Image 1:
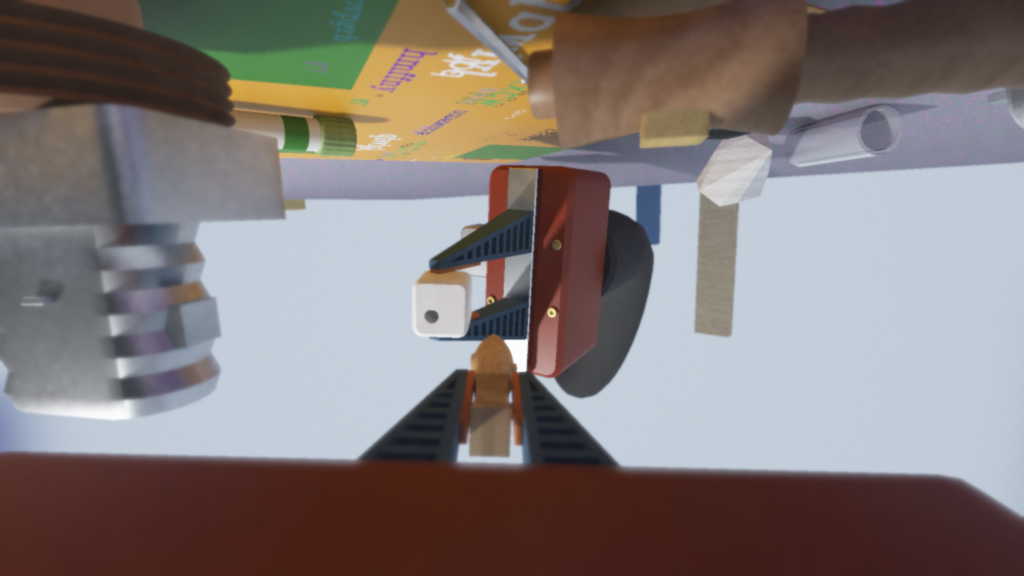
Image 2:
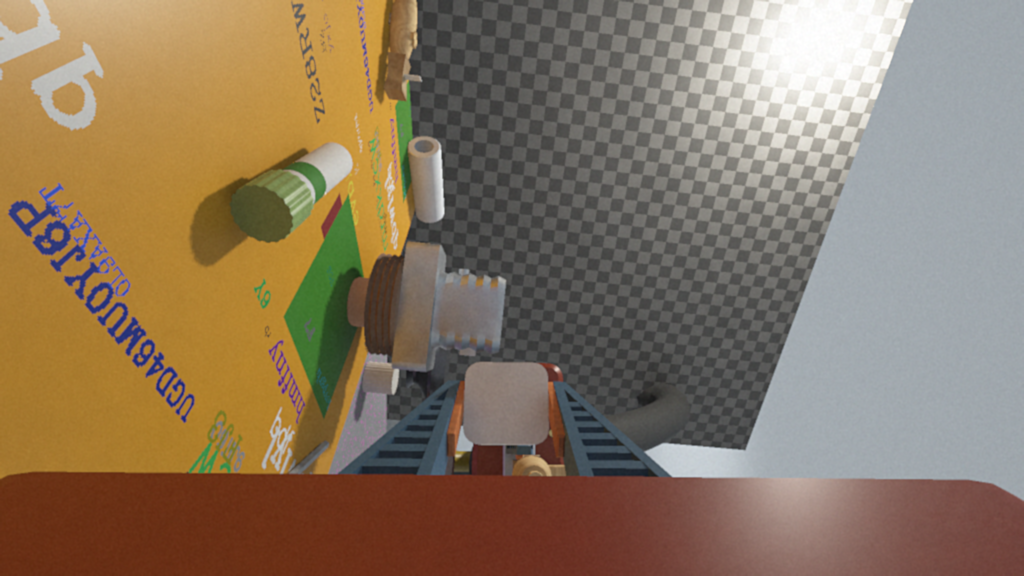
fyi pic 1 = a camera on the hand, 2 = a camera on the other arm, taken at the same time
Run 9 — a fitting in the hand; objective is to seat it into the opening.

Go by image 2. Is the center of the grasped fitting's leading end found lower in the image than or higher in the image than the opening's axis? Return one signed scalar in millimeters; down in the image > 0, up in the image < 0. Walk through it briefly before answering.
Tip at (535, 480), opening at (514, 398)
Gap along the axis ≈ 6.1 mm
Pushed straight in, it lands at (537, 481)
Its miss has a component of 83.5 px down in the image
Scale that way ≈ 3.72 px/mm
Offset = 83.5 / 3.72 = 22.4 mm
Answer: 22.4
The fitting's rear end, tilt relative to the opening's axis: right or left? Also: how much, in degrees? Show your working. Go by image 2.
Tip at (535, 480)
50 mm back along its center line: (527, 472)
If it were straight, that would be at (527, 472)
The difference has a component of 0.0 px left
At about 2.55 px/mm, that's 0.0 / 2.55 = 0.0 mm
Its rear end leans asin(0.0 / 50) = 0° that way
Answer: 0°
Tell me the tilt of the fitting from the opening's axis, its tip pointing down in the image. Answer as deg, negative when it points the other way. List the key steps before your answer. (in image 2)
Tip at (535, 480)
50 mm back along its center line: (527, 472)
If it were straight, that would be at (527, 472)
The difference has a component of 0.0 px up in the image
At about 2.75 px/mm, that's 0.0 / 2.75 = 0.0 mm
Its rear end leans asin(0.0 / 50) = 0° that way
Answer: 0
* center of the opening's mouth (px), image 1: (431, 316)
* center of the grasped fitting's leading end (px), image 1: (494, 340)
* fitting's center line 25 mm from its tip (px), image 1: (492, 369)
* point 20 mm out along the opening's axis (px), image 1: (422, 334)
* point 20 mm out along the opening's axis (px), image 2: (513, 404)
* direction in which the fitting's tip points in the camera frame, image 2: [0.01, -0.34, -0.94]
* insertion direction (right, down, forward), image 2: [0.01, -0.34, -0.94]
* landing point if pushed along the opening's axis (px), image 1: (494, 335)
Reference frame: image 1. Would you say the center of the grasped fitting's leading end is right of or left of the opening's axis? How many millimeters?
right, 23.2 mm
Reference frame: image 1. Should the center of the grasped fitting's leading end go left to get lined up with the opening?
yes
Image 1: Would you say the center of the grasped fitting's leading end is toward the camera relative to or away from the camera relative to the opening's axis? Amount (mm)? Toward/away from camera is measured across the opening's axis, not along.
away, 1.1 mm
